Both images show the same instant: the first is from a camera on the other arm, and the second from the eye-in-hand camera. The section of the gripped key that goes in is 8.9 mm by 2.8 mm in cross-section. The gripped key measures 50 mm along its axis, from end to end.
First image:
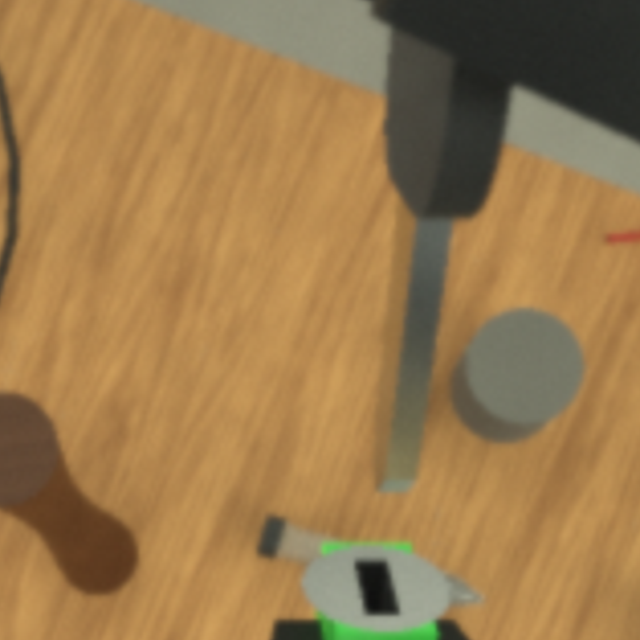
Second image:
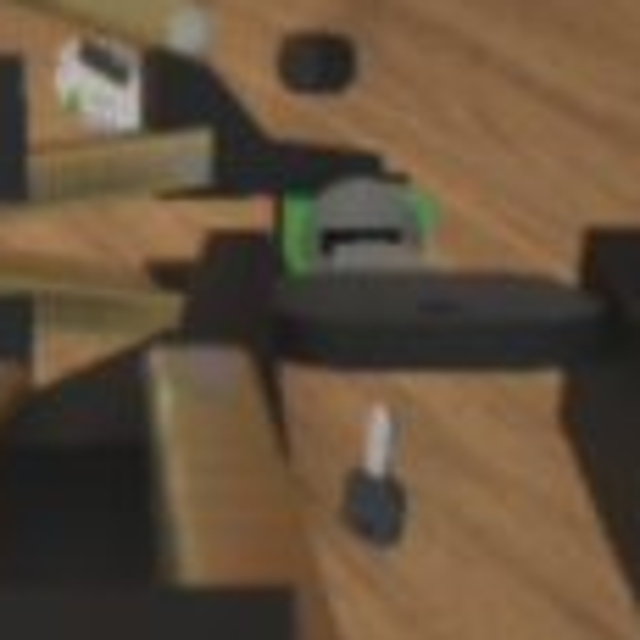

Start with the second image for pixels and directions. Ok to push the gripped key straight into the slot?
Yes. It's lined up and straight, so slide it straight in.
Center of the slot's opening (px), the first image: (376, 586)
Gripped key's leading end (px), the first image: (389, 485)
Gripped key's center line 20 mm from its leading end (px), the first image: (417, 262)
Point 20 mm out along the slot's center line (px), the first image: (400, 398)
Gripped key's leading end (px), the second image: (372, 254)
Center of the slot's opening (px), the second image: (361, 241)
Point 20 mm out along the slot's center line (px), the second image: (382, 266)
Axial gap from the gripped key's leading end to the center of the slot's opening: 11.4 mm
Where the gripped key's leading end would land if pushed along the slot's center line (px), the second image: (360, 241)
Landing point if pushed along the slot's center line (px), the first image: (376, 586)
